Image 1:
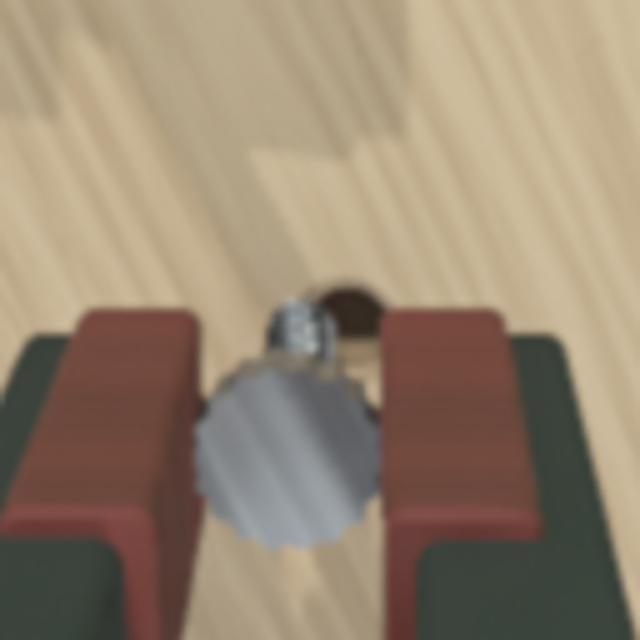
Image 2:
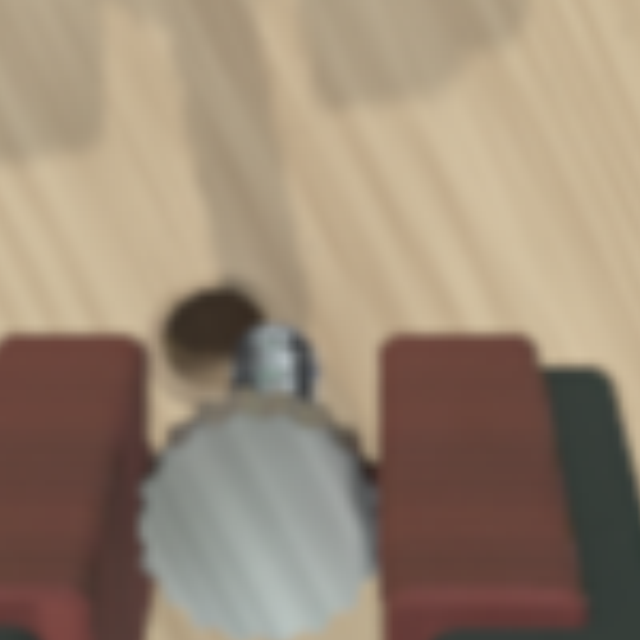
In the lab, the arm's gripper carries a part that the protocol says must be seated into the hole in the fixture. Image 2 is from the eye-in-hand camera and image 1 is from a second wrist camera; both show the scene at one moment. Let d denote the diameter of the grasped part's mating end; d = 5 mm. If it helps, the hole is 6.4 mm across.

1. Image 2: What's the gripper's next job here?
Tilt the part's rear end 6° to the right, pivoting on its tip. Shift the part 3 mm to the left and 1 mm toward the viewer. Then slide it straight in.
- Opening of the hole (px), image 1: (347, 332)
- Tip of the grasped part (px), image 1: (300, 329)
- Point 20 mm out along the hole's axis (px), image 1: (309, 439)
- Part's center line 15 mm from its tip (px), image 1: (292, 407)
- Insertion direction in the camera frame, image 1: [0.19, -0.22, 0.96]
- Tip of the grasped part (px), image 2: (276, 363)
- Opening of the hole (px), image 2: (217, 344)
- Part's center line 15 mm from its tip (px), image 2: (266, 463)
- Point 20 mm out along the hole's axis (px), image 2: (239, 476)
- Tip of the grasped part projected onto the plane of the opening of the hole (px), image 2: (273, 353)
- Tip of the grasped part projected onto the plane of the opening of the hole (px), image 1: (303, 321)
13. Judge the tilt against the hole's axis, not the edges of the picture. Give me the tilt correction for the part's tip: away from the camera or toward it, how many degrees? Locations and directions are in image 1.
Toward the camera, 2°
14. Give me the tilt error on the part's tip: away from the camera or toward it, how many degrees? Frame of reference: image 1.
Away from the camera, 2°
